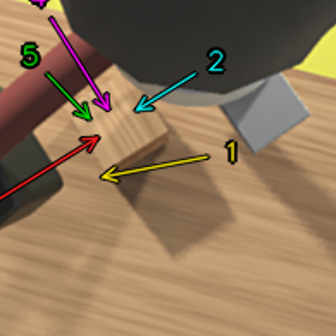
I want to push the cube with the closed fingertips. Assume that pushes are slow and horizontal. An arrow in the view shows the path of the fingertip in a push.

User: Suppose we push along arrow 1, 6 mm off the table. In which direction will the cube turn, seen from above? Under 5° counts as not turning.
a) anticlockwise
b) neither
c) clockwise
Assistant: c
